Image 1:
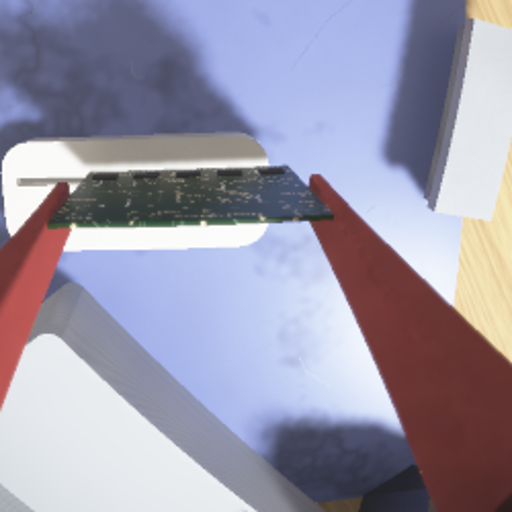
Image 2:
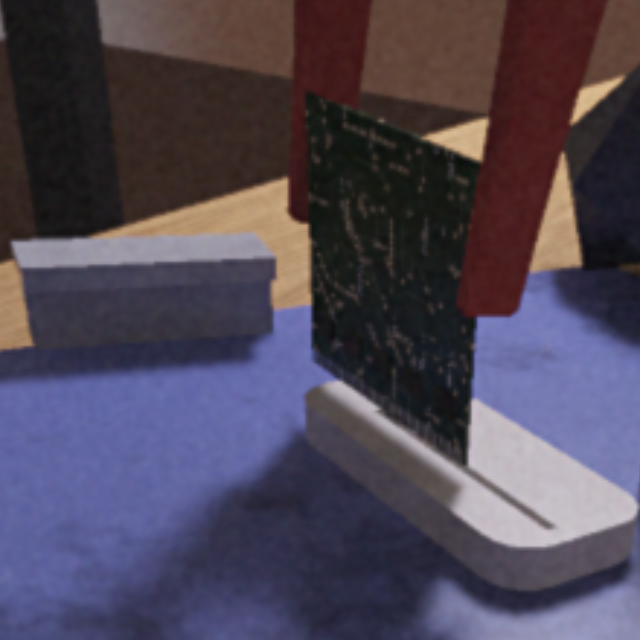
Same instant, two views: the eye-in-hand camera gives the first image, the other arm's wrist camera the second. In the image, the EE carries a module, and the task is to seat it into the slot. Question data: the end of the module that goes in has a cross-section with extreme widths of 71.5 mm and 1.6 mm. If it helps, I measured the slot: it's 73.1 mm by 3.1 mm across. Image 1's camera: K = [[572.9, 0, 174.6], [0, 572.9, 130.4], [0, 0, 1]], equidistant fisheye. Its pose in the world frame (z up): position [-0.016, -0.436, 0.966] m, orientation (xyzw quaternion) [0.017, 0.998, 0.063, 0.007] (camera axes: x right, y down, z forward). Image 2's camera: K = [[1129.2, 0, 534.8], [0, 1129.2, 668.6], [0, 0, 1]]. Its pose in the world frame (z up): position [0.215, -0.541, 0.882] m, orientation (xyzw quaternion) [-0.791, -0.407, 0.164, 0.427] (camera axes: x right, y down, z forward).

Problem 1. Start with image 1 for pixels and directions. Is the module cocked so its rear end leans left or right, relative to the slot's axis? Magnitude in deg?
0°
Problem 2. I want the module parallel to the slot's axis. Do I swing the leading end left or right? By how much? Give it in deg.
0°
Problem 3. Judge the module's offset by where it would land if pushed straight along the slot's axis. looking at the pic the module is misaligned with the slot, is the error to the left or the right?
to the right
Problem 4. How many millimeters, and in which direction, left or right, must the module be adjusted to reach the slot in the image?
28.3 mm, left
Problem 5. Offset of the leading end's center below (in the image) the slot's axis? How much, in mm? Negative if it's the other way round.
-4.4
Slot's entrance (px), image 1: (111, 180)
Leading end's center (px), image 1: (188, 170)
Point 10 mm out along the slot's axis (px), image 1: (108, 186)
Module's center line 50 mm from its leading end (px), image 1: (189, 206)
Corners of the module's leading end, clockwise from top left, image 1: (93, 171), (283, 165), (283, 169), (94, 175)
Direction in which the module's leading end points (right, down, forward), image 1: [0.02, -0.12, 0.99]
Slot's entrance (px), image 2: (458, 464)
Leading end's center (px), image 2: (384, 409)
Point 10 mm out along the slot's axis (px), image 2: (461, 426)
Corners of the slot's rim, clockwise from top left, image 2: (374, 410), (384, 408), (557, 527), (547, 530)
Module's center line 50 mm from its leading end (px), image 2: (387, 204)
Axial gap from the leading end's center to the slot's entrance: 3.7 mm
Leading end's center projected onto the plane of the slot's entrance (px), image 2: (384, 423)
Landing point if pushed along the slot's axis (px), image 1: (188, 168)
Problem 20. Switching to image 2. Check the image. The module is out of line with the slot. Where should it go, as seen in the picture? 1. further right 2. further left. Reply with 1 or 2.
1
